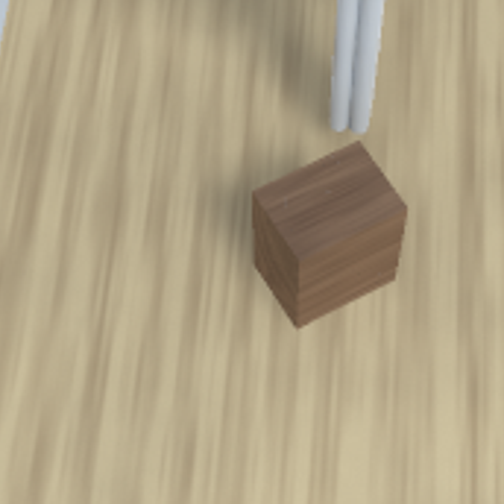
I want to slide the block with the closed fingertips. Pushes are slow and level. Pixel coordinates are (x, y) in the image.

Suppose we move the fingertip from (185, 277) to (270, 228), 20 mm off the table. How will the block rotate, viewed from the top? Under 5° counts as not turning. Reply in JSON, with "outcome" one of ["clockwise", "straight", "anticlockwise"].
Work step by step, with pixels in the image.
In the image, it goes mostly right.
The center of mass is at (326, 237).
The push's line passes above the center of mass.
Pushing right, above the center of mass, turns it clockwise.
Answer: {"outcome": "clockwise"}
